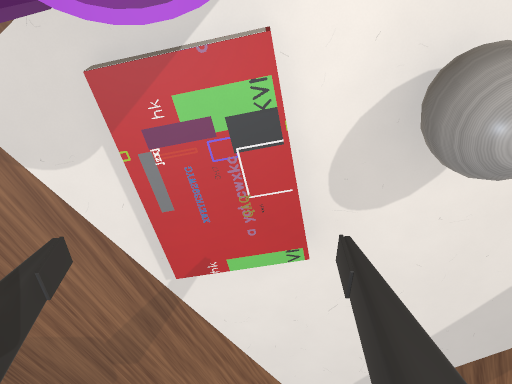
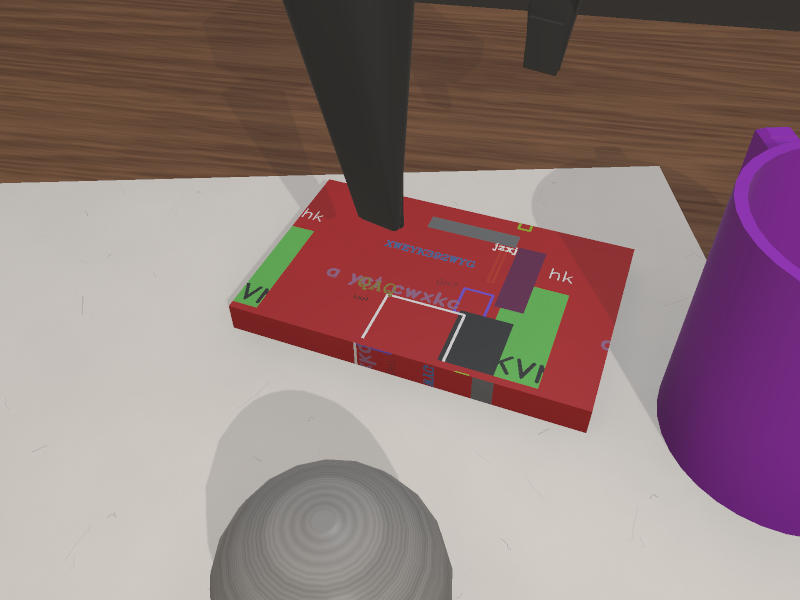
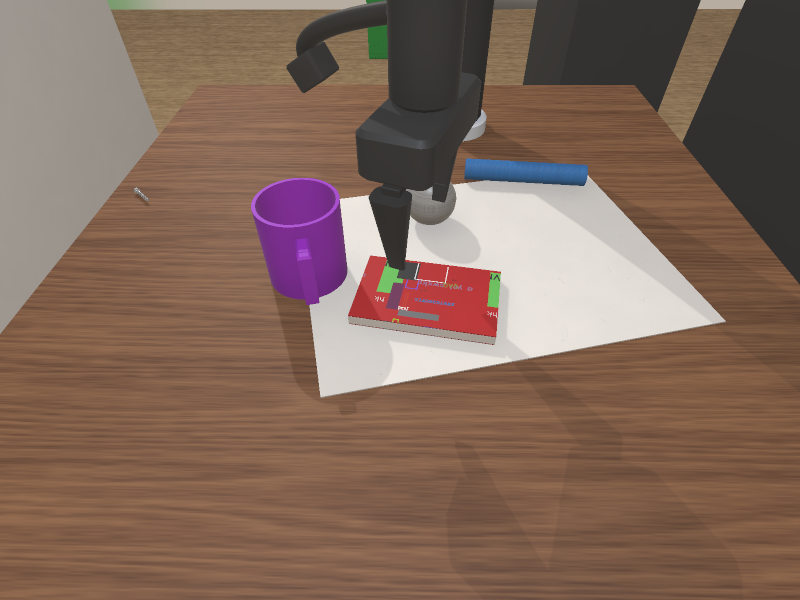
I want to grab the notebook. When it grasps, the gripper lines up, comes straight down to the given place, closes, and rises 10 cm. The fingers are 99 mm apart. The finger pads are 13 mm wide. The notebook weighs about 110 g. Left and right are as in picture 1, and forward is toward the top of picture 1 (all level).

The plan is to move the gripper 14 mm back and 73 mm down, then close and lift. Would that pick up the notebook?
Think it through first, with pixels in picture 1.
Open fingertips: (131, 179) and (310, 177)
Their height above the table: 6 mm
Way in: clear.
The fingers overlap it by 6 mm from their tips.
Width at the pads: 89 mm
Once gripped, the pads press on it about 10° from head-on.
Weight: about 110 g
Center of mass: (214, 174), 2 mm horizontally from the middle of where it's gripped
The pads can hold that.
Answer: Yes

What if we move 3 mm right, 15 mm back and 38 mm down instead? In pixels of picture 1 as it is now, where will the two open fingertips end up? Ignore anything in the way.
(117, 219) and (325, 218)

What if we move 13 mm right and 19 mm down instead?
(118, 218) and (359, 216)
